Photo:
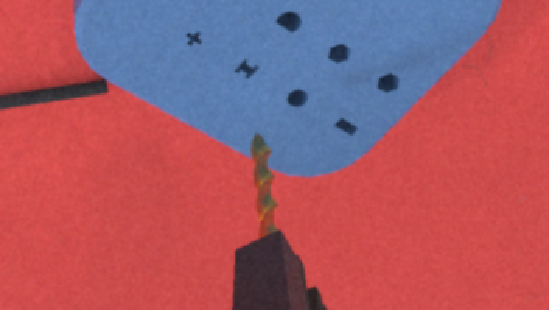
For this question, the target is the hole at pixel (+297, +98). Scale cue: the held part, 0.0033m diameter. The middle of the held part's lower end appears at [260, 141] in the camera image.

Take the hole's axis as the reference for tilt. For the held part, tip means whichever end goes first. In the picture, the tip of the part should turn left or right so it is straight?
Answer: left
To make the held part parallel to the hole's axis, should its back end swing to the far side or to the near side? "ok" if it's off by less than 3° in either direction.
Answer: far side
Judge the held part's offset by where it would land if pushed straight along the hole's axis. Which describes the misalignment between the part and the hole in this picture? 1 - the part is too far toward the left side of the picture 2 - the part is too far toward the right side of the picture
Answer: 1
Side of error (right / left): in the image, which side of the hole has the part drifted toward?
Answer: Left
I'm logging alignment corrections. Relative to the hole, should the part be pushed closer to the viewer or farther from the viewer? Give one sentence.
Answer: It should be pushed farther from the viewer.
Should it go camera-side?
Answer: No.
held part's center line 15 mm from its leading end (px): [265, 189]
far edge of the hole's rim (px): [299, 106]
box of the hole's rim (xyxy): [287, 89, 308, 107]
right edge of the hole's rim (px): [308, 96]
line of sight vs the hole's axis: 38°
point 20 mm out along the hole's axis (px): [318, 177]
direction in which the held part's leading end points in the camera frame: [-0.01, -0.38, 0.92]
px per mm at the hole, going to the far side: 4.9
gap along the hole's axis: 10.7 mm
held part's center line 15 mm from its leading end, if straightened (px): [273, 205]
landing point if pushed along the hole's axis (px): [251, 101]
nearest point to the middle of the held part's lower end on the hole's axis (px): [308, 139]
